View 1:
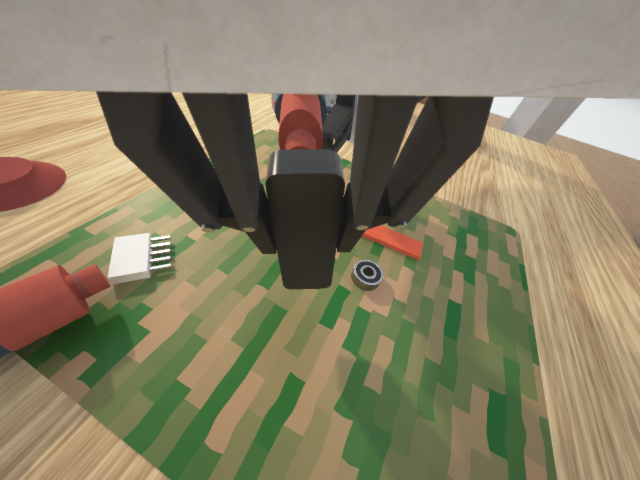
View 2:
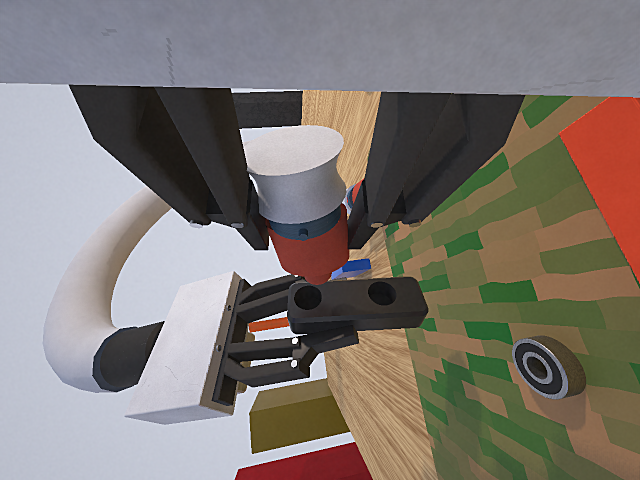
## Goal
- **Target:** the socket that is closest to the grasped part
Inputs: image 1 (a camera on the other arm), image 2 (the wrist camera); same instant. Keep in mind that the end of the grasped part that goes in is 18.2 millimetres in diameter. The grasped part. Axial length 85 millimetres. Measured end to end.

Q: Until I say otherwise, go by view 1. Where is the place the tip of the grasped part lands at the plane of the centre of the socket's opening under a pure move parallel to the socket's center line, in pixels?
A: (300, 187)

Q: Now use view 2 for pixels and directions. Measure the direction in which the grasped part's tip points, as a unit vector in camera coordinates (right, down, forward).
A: [0.12, 0.70, 0.71]

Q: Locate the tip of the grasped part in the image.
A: (318, 273)

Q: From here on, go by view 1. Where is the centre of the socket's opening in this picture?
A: (302, 174)

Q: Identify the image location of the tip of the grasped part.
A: (300, 159)

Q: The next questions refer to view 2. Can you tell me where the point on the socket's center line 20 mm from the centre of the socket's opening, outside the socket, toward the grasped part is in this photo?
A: (305, 280)

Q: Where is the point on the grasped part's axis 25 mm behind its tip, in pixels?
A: (312, 247)

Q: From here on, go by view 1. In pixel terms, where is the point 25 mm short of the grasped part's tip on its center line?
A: (300, 133)

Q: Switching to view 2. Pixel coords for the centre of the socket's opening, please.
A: (308, 297)

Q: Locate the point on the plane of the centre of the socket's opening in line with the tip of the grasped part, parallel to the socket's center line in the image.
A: (319, 295)

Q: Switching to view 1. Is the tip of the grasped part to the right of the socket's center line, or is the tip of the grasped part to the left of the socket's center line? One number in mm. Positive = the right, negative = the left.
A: -0.8

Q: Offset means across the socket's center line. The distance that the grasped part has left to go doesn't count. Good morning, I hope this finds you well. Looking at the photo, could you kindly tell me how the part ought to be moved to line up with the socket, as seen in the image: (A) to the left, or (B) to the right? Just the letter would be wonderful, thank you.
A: B

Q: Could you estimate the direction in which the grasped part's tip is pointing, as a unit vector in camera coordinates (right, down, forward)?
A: [0.04, 0.83, -0.56]

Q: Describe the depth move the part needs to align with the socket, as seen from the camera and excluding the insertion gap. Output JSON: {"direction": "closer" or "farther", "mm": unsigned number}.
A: {"direction": "closer", "mm": 8.5}

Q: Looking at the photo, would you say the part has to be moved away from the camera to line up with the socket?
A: No
